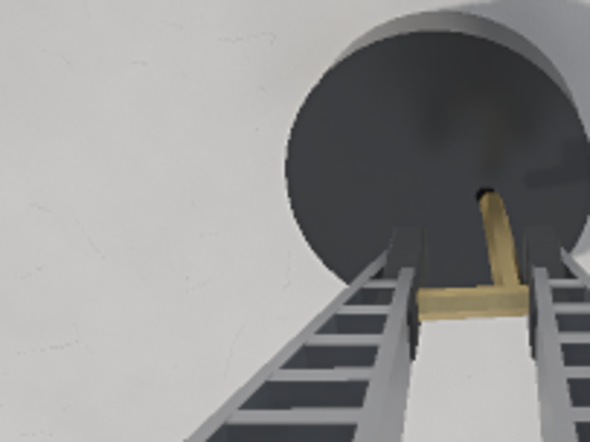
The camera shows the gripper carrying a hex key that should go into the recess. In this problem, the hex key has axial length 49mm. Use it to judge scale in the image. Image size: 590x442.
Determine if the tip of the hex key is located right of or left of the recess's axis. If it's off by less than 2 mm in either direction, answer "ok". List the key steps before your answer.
Leading end at (491, 201), recess at (486, 196)
Gap along the axis ≈ 9.6 mm
Pushed straight in, it lands at (491, 185)
Its miss has a component of 5.3 px right
Scale that way ≈ 4.05 px/mm
Offset = 5.3 / 4.05 = 1.3 mm
So: ok
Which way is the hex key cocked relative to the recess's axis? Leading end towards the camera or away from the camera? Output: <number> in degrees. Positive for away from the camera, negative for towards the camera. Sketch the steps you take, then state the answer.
If it were straight, the hex key would be seen about 25° from end-on
It's seen about 22° from end-on
Its back end leans 25 - 22 = 3° towards the camera, so its leading end points away from the camera
So: 3
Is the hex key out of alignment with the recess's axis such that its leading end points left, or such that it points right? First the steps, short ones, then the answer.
Leading end at (491, 201)
30 mm back along its center line: (503, 258)
If it were straight, that would be at (492, 266)
The difference has a component of 11.4 px right
At about 5.12 px/mm, that's 11.4 / 5.12 = 2.2 mm
Its back end leans asin(2.2 / 30) = 4° that way, so its leading end points left
So: left
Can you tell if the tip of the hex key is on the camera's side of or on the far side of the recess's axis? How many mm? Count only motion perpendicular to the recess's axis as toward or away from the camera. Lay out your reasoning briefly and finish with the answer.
Leading end at (491, 201), recess at (486, 196)
Gap along the axis ≈ 9.6 mm
Pushed straight in, it lands at (491, 185)
Its miss has a component of 11.3 px towards the camera
Scale that way ≈ 3.72 px/mm
Offset = 11.3 / 3.72 = 3.0 mm
So: camera's side, 3.0 mm
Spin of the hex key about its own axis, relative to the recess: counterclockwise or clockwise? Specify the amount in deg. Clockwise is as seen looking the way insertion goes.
Unclear from this view: probably between 17° clockwise and 17° counterclockwise. I'd look again from closer, or from another side.
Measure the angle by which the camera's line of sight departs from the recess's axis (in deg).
24°
